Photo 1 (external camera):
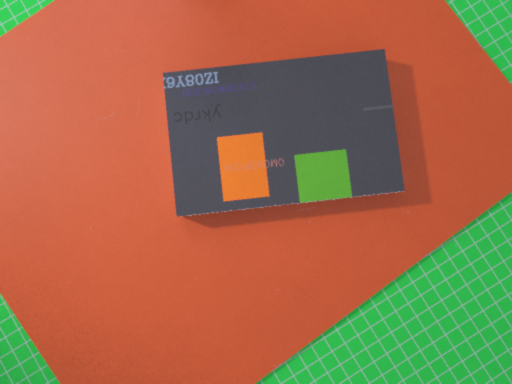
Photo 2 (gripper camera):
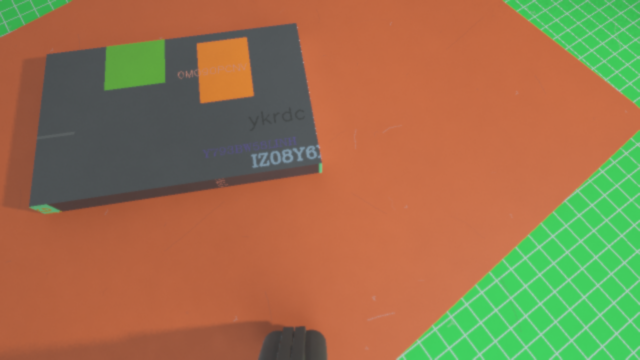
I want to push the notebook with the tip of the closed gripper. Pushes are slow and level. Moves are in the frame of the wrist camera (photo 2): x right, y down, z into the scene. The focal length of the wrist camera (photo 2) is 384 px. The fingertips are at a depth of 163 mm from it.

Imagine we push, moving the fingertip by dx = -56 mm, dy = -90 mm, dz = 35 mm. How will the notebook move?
It slides along with almost no turn.
